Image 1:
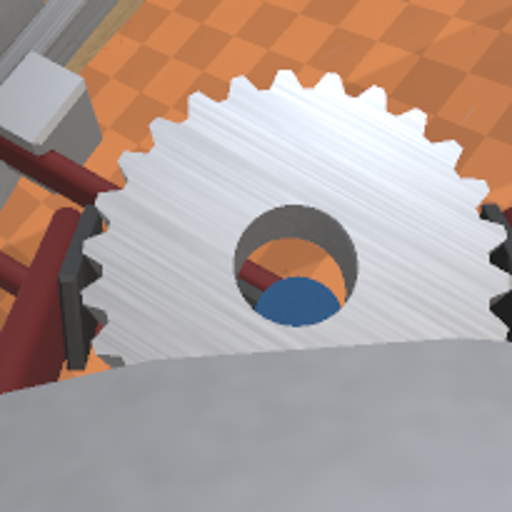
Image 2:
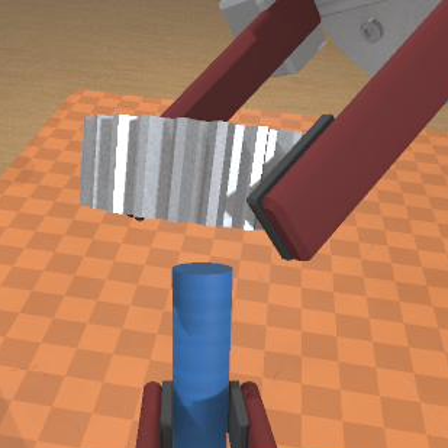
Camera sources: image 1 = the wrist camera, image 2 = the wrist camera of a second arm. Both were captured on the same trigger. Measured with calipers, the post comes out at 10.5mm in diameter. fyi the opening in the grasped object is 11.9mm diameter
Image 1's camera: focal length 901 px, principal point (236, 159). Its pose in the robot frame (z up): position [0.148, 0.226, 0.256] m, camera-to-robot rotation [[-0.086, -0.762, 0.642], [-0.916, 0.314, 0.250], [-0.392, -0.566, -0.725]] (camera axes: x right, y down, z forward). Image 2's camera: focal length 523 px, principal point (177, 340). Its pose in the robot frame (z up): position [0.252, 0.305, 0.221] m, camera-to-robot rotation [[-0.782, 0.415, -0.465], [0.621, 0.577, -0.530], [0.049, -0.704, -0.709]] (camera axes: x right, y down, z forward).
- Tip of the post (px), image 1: (298, 319)
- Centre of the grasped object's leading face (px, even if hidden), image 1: (290, 291)
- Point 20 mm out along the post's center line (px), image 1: (313, 260)
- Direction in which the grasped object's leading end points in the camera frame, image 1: [0.02, 0.34, 0.94]
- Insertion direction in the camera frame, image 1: [-0.01, 0.44, 0.90]
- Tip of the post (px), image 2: (202, 268)
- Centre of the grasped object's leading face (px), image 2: (206, 216)
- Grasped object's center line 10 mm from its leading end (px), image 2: (213, 151)
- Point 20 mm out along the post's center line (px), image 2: (204, 144)
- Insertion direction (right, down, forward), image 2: [0.00, 0.94, 0.33]
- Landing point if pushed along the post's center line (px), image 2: (205, 270)
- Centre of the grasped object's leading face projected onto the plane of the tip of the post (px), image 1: (285, 315)
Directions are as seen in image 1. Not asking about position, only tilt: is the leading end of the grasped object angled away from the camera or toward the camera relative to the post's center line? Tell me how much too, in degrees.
6.4 deg away
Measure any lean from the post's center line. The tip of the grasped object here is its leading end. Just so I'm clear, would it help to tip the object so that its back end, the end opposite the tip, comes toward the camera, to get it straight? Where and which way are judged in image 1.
No
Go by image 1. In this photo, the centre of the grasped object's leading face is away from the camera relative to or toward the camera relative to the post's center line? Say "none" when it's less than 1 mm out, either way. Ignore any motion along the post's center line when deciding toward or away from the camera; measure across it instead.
none
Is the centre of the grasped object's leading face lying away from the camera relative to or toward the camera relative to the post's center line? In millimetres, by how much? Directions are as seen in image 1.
0.1 mm away
